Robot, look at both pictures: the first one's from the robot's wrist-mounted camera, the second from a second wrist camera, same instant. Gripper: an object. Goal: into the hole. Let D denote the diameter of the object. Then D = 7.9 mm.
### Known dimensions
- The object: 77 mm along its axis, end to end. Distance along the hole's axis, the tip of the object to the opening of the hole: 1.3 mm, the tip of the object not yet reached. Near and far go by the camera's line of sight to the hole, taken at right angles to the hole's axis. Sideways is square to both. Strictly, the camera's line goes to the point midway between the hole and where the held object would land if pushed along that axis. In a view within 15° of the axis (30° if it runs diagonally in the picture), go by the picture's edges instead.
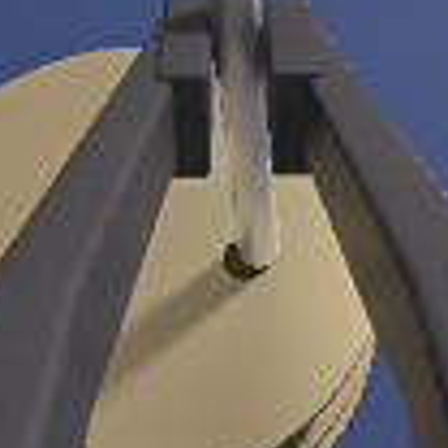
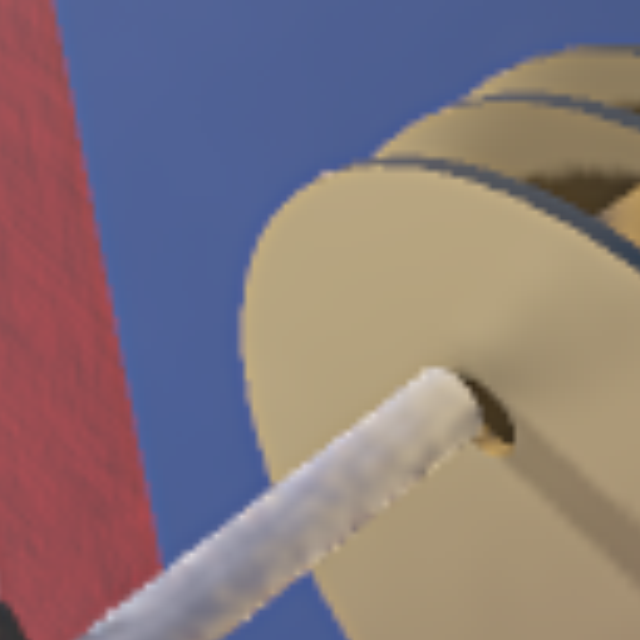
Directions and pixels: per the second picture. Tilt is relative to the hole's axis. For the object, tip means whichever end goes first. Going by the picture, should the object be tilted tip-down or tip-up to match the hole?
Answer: tip-down

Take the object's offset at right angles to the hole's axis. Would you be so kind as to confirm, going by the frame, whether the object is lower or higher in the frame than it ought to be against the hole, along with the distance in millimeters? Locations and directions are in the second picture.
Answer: Higher, 3.0 mm
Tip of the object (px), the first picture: x=258, y=248
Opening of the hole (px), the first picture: x=244, y=259
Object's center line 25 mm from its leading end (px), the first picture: x=250, y=172
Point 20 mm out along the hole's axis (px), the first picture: x=244, y=200
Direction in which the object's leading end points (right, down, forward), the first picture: [0.05, 0.69, 0.73]
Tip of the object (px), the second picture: x=452, y=402
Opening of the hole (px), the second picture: x=482, y=418
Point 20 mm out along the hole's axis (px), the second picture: x=329, y=525
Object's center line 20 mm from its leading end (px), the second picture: x=303, y=518
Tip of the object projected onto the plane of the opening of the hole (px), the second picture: x=462, y=395
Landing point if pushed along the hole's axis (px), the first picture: x=258, y=252
